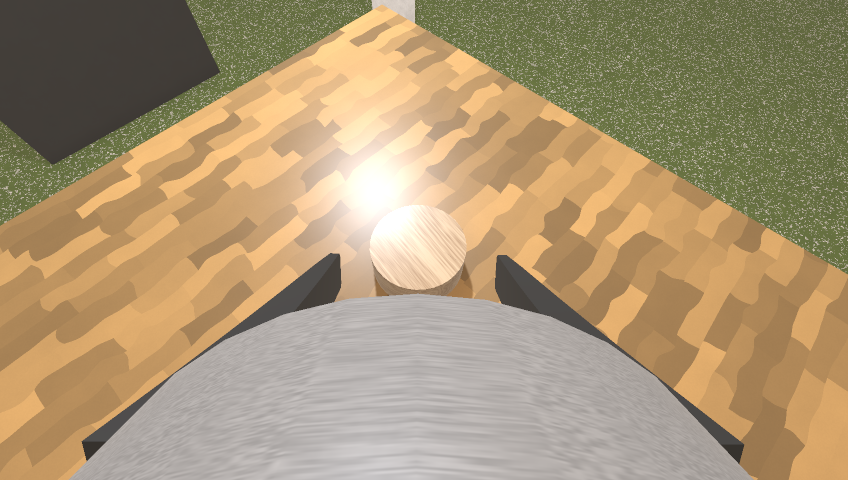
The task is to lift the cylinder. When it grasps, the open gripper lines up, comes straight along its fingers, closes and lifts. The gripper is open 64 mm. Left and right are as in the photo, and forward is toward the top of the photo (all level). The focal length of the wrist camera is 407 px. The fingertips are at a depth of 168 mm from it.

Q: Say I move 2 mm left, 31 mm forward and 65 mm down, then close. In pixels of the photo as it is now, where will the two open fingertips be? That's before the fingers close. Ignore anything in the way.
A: (360, 270) and (468, 271)

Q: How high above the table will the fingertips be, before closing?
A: 12 mm

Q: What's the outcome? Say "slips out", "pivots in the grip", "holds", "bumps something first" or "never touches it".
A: holds
